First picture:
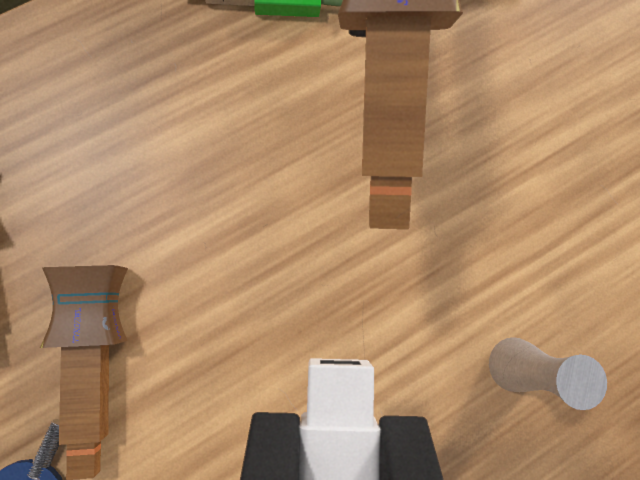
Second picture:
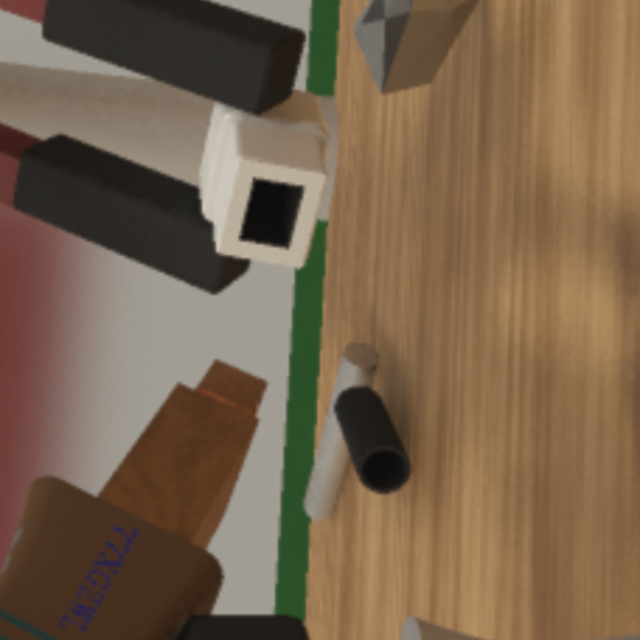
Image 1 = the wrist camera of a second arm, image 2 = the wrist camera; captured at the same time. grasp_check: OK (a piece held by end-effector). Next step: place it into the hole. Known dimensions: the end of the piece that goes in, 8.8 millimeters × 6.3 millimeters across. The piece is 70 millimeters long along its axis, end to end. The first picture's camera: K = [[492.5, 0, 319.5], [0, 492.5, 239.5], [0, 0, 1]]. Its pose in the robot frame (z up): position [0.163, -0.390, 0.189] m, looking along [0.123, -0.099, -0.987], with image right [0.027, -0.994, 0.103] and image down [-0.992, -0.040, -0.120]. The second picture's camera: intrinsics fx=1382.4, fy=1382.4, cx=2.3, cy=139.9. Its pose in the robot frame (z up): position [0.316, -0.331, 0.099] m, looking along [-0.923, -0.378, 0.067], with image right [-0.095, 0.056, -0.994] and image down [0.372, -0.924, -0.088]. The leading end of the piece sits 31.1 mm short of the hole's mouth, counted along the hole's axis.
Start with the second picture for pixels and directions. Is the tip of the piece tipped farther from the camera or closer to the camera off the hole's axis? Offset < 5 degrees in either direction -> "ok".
farther
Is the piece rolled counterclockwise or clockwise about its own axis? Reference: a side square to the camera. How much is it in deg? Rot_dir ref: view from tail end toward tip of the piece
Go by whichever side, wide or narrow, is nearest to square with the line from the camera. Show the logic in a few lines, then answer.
Across its tip, its midline runs from (206, 389) to (256, 411)
Square to the camera, that would run from (208, 386) to (254, 415)
So it's rolled about 10° counterclockwise
=> counterclockwise, 10 degrees
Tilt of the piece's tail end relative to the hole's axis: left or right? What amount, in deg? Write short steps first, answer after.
Tip at (231, 400)
30 mm back along its center line: (144, 541)
If it were straight, that would be at (246, 576)
The difference has a component of 96.5 px left
At about 10.73 px/mm, that's 96.5 / 10.73 = 9.0 mm
Its tail end leans asin(9.0 / 30) = 17° that way, so its tip points right
=> left, 17 degrees
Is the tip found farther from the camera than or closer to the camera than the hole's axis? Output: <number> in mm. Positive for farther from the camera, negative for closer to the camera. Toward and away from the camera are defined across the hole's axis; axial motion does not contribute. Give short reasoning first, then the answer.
The second picture: tip at (231, 400), hole at (271, 213)
The first picture: tip at (388, 226), hole at (340, 362)
Let g be the gap along the axis, d the offset away from the second picture's camera, and s the offset to the right in the second picture
s ≈ -7.5 mm
In the second picture it looks 20.1 mm out along the axis: 0.42 g + 0.9 d + 0.04 s = 20.1
In the first picture it looks 30.3 mm out along the axis: 0.99 g + 0.05 d + 0.12 s = 30.3
Solving: g = 31.1 mm, d = 8.2 mm
=> 8.2
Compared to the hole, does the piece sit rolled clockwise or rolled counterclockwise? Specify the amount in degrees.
clockwise, 5 degrees
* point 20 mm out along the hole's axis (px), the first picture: (342, 274)
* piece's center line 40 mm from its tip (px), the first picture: (396, 39)
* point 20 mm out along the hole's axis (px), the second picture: (283, 285)
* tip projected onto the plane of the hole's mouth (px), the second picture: (220, 274)
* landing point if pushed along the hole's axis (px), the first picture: (386, 366)
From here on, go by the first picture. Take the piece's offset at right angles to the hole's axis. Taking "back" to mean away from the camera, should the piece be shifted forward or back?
back
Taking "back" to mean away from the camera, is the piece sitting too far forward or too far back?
too far forward
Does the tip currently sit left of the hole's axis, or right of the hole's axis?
right
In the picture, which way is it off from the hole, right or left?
right
